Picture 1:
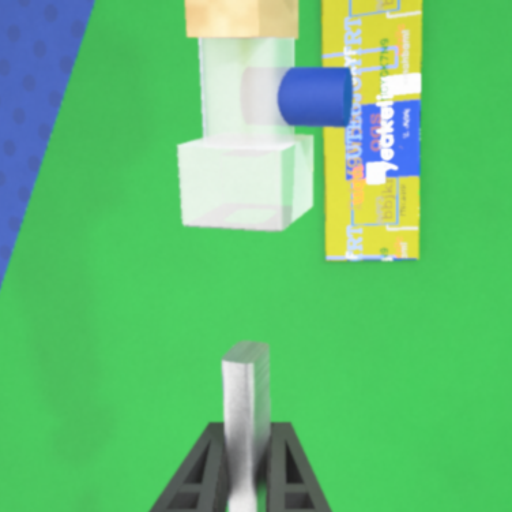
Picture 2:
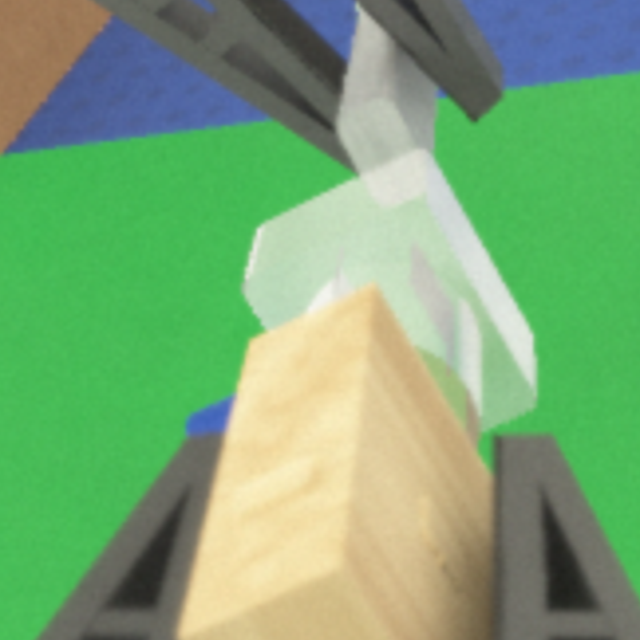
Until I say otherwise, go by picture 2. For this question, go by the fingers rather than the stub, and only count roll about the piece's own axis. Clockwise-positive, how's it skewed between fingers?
-28°
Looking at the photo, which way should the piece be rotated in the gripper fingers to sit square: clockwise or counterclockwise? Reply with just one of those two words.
clockwise
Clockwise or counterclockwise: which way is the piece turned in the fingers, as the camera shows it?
counterclockwise
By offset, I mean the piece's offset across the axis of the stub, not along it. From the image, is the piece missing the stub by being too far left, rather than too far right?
No
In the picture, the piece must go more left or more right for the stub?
More left
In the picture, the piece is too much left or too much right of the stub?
Too much right
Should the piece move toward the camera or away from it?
toward
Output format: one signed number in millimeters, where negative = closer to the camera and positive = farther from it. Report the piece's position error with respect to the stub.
3.7
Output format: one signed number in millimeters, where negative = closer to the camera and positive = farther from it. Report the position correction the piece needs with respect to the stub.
-3.7
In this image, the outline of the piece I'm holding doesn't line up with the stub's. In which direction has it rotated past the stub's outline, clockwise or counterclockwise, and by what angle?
Counterclockwise, 2°.
